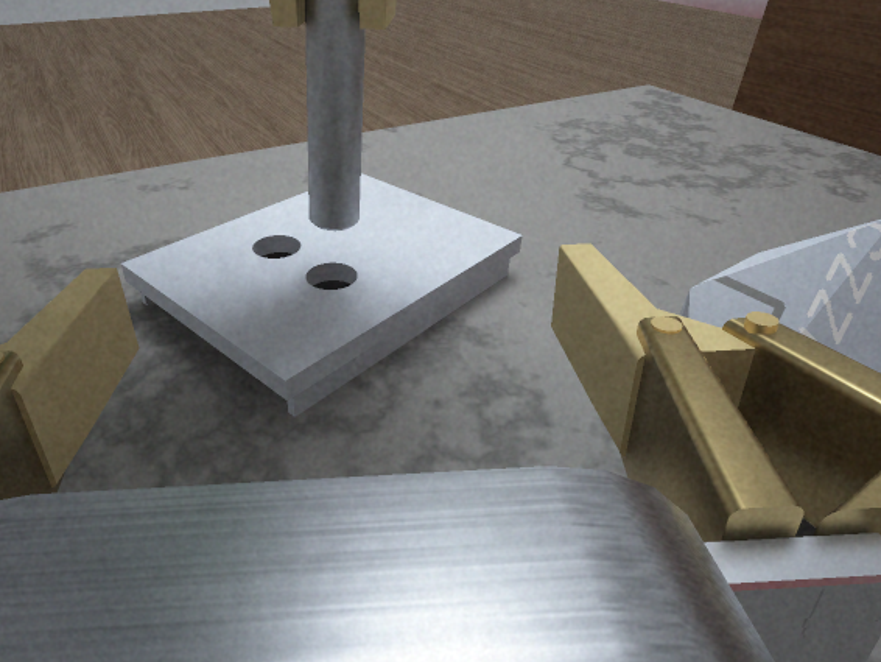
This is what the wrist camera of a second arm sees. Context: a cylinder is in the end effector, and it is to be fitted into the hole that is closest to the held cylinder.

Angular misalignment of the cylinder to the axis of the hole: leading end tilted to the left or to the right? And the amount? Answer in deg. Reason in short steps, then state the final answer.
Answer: Leading end at (334, 221)
50 mm back along its center line: (335, 68)
If it were straight, that would be at (328, 68)
The difference has a component of 6.9 px to the right
At about 3.38 px/mm, that's 6.9 / 3.38 = 2.0 mm
Its upper end leans asin(2.0 / 50) = 2° that way, so its leading end points to the left
=> 2° left
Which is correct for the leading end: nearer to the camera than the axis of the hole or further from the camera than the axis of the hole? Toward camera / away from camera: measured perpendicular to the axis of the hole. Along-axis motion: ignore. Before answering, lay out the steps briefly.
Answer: Leading end at (334, 221), hole at (331, 275)
Gap along the axis ≈ 18.7 mm
Pushed straight in, it lands at (336, 268)
Its miss has a component of 7.0 px further from the camera
Scale that way ≈ 1.45 px/mm
Offset = 7.0 / 1.45 = 4.8 mm
=> Further
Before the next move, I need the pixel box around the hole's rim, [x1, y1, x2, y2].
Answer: [305, 262, 357, 289]
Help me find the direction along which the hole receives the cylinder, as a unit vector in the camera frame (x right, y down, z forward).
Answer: [-0.01, 0.82, 0.57]
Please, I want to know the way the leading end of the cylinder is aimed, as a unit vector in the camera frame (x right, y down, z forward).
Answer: [-0.05, 0.83, 0.56]
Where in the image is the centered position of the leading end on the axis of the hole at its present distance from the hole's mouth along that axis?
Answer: (329, 228)
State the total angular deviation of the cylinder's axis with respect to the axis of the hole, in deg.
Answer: 2
